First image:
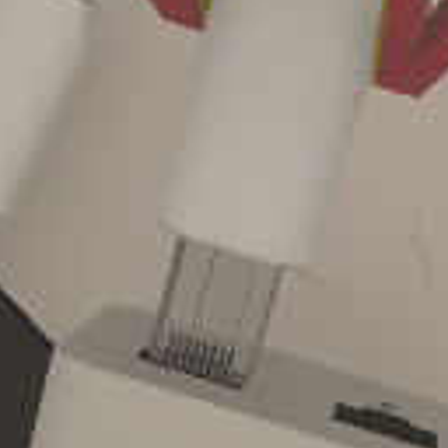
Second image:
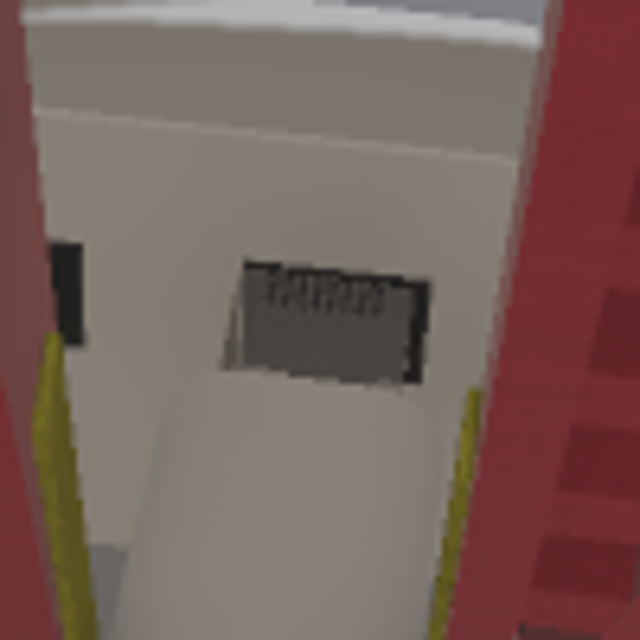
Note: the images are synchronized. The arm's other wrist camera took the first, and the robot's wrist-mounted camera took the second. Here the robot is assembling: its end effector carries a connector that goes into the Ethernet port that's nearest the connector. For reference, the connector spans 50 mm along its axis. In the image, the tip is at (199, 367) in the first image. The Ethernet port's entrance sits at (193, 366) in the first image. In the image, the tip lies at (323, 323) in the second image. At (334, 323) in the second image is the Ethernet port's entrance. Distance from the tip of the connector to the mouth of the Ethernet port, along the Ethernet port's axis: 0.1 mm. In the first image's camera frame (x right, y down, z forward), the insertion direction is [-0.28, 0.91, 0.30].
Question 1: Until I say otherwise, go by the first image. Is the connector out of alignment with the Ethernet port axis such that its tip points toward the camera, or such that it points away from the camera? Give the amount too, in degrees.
0.0 degrees

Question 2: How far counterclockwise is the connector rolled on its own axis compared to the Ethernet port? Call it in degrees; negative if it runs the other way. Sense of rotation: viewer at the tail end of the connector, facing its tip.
-1.2

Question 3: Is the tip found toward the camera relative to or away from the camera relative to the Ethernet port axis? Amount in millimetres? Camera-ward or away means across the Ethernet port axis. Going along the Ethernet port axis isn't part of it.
0.1 mm toward
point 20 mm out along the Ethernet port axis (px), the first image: (240, 200)
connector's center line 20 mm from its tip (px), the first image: (246, 201)
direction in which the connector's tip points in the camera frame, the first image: [-0.28, 0.91, 0.30]
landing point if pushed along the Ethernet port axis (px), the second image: (324, 321)
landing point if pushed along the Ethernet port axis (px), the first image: (199, 368)
